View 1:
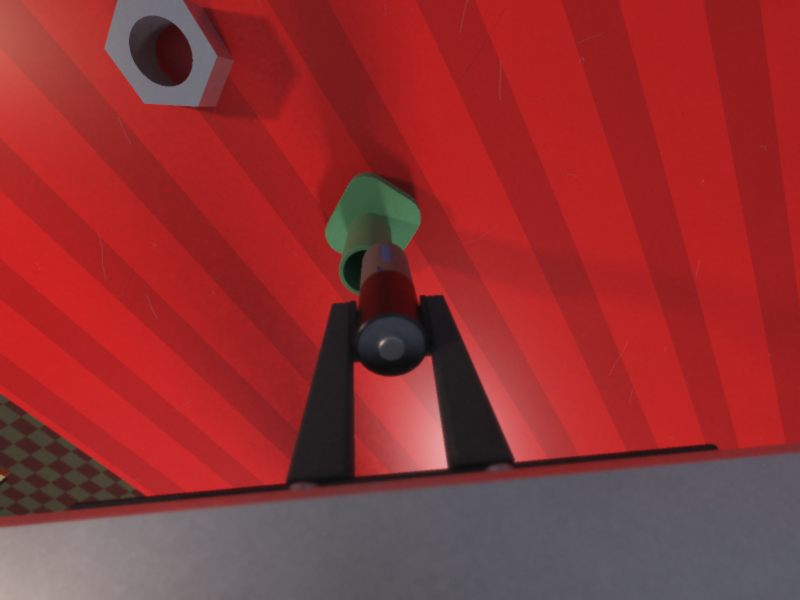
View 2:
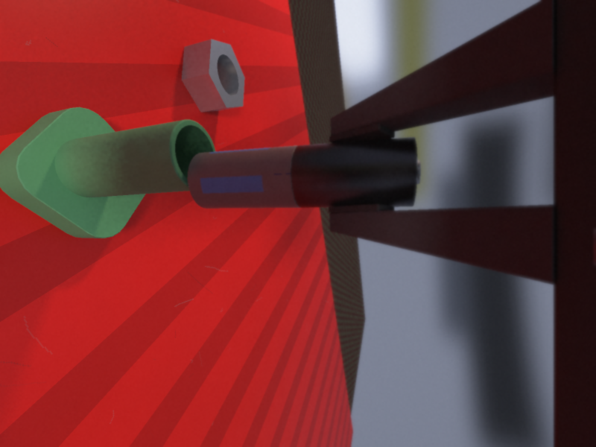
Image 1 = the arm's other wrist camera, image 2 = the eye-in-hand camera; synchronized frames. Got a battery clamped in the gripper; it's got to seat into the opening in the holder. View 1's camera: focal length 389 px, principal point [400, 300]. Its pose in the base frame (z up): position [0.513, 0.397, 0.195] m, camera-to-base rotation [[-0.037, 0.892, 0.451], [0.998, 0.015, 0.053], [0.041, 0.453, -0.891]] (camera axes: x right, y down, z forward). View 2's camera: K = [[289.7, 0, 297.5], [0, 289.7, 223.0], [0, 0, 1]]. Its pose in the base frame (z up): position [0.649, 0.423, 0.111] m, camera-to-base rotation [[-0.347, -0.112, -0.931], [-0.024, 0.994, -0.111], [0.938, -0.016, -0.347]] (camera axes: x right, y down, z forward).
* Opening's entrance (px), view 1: [366, 272]
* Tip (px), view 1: [385, 263]
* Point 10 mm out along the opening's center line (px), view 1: [365, 282]
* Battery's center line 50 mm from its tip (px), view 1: [389, 319]
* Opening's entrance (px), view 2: [196, 155]
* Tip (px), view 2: [204, 181]
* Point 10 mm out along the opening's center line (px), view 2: [222, 152]
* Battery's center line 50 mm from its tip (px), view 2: [357, 174]
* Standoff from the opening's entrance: 0.6 mm
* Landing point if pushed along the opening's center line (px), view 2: [203, 181]
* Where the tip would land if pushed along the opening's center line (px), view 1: [385, 263]
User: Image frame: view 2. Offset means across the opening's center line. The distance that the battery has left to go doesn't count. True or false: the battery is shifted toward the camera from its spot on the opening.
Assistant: False
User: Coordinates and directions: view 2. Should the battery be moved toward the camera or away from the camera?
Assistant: toward the camera
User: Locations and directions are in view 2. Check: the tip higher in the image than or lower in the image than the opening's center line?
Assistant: Lower
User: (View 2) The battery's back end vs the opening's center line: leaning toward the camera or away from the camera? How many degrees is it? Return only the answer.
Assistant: Away, 3°
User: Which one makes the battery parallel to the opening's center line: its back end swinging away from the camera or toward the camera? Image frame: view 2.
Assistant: Toward
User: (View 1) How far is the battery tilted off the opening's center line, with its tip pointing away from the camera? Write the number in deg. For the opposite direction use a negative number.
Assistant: 3
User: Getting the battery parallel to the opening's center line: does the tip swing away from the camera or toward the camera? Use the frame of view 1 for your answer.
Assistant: Toward
